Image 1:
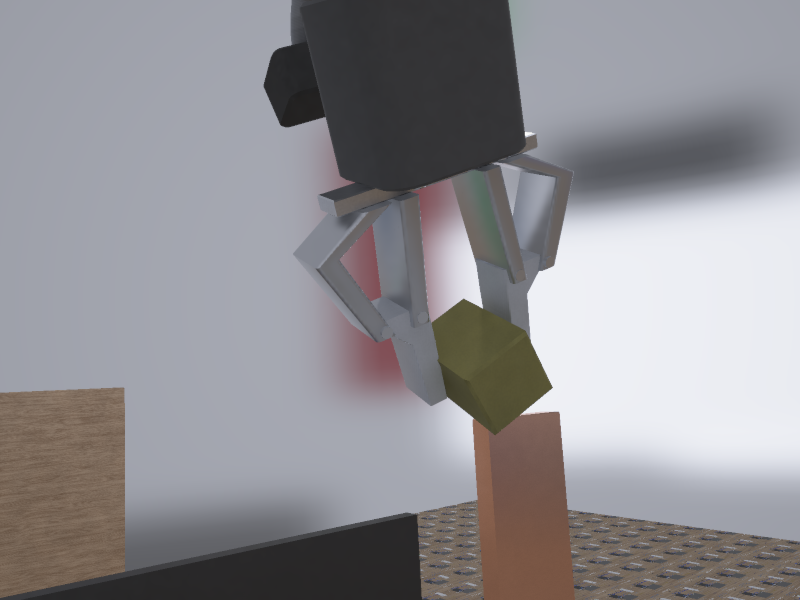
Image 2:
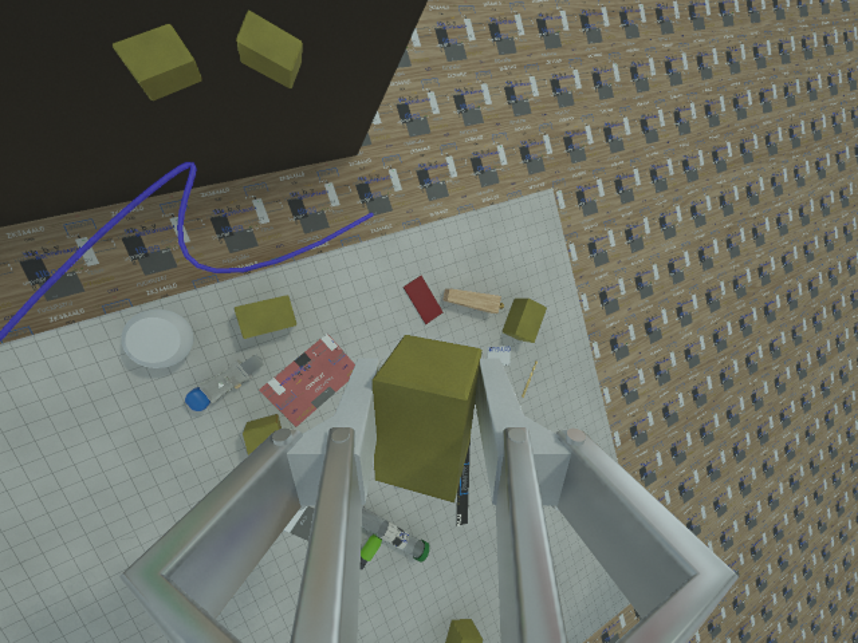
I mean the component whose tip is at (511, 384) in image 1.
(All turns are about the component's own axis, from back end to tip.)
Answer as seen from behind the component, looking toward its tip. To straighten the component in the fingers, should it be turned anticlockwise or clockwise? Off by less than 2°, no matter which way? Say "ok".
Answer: Anticlockwise
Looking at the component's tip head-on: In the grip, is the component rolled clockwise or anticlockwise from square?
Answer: Anticlockwise
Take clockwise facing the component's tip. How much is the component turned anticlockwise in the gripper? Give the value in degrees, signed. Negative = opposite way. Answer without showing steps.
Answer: +16
